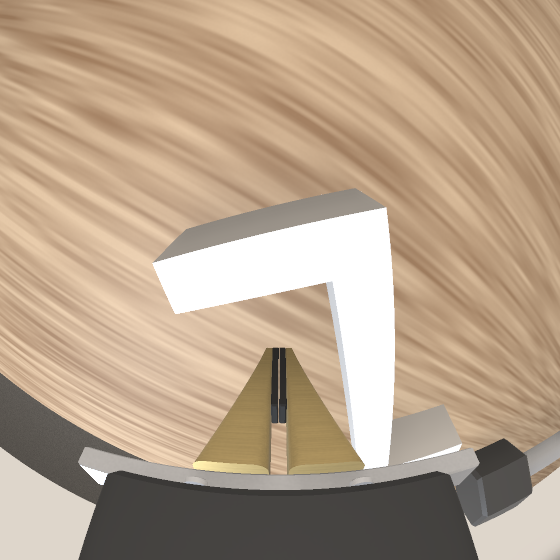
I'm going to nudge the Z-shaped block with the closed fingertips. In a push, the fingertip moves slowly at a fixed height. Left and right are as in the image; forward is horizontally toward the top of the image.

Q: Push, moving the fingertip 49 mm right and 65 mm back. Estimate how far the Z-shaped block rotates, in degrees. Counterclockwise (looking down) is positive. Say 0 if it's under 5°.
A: 10

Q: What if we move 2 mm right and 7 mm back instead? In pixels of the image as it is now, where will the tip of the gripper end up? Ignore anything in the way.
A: (285, 370)
